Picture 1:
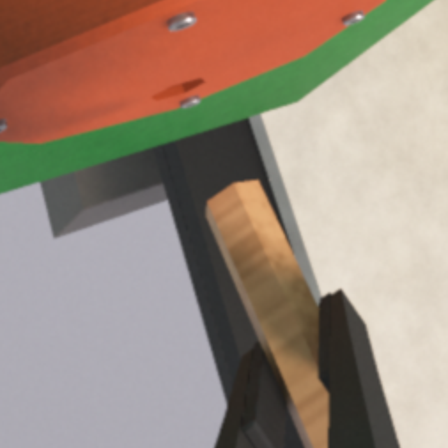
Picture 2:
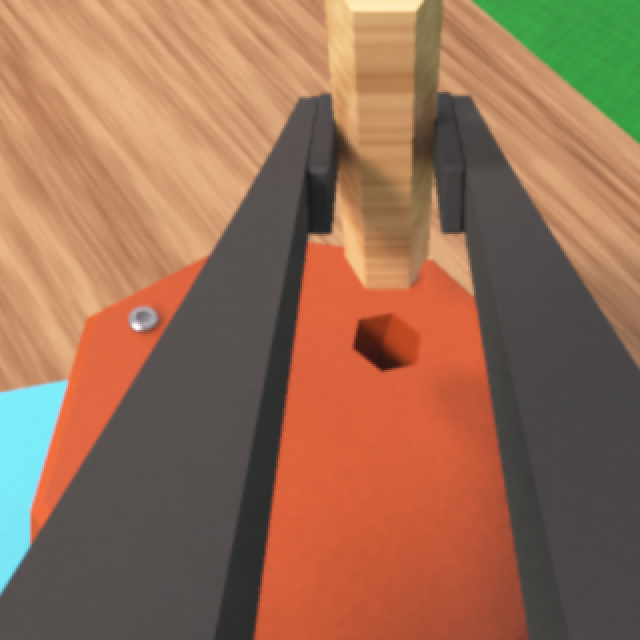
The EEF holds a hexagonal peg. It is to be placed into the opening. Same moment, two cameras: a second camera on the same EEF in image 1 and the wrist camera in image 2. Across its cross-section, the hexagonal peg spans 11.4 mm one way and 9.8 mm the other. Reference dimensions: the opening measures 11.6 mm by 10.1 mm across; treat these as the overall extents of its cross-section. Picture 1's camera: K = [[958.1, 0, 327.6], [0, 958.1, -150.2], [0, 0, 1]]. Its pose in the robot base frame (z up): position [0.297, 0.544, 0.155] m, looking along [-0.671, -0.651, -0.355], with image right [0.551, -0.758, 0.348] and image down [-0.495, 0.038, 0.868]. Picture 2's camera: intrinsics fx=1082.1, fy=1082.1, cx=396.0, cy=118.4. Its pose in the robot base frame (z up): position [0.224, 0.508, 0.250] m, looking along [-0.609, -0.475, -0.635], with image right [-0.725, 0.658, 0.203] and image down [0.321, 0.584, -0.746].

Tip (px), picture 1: [232, 198]
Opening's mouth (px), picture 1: [178, 89]
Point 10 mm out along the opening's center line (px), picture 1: [194, 140]
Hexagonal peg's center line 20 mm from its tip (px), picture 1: [279, 302]
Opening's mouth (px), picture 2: [387, 341]
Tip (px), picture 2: [387, 256]
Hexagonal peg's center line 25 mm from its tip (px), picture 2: [385, 159]
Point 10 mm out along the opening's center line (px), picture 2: [400, 299]
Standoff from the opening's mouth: 22.5 mm
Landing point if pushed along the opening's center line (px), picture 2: [357, 355]
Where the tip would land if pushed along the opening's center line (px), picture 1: [194, 79]
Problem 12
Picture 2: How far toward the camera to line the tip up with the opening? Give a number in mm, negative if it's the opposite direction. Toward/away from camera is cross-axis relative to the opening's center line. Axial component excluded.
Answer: -4.3
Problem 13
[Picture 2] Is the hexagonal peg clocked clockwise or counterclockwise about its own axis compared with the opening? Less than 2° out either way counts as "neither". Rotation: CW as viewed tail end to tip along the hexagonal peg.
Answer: Clockwise
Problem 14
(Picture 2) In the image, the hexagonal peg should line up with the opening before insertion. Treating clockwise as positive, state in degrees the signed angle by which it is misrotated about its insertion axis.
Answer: +19.3°
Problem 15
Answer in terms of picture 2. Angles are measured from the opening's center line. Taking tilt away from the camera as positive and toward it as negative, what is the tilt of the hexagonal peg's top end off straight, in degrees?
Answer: -17.8°
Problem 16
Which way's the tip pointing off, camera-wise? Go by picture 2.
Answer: Away from the camera.
